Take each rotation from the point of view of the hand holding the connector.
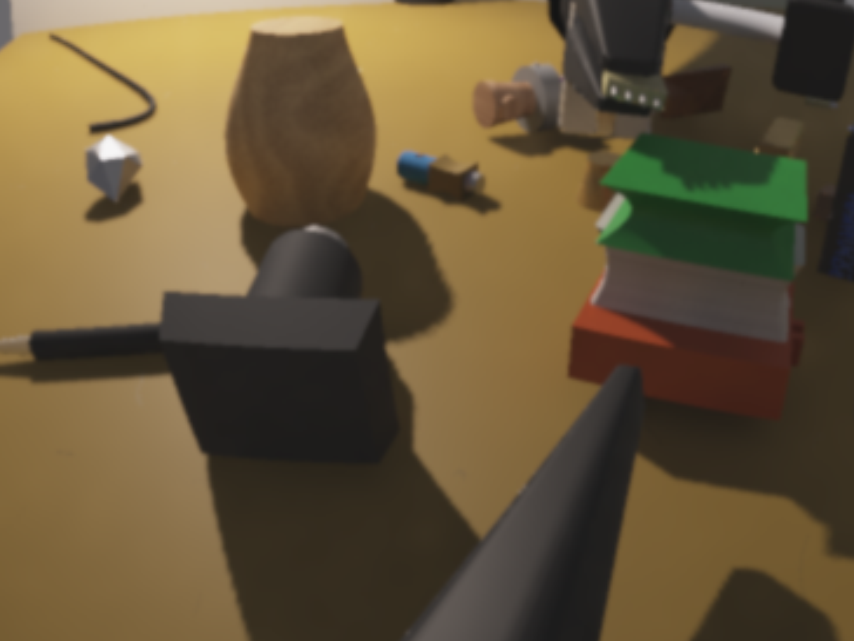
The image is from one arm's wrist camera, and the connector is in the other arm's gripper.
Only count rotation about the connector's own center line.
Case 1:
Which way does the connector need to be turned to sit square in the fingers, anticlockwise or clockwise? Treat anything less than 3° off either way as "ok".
clockwise
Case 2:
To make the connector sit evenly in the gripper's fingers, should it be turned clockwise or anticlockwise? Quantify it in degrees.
clockwise, 8°
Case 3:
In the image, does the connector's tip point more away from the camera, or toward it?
toward
